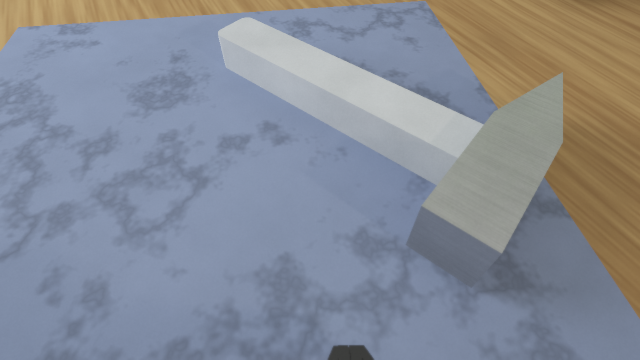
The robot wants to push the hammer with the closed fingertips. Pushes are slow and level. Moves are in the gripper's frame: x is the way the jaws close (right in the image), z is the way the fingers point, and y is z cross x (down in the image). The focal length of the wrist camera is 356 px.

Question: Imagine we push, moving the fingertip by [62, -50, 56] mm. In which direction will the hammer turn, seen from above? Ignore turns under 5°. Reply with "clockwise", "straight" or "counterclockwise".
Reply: straight

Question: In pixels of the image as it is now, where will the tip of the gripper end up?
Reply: [474, 178]

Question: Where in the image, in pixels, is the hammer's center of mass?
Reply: [479, 165]

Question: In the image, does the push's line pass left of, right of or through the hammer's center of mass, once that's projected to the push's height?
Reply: Through it
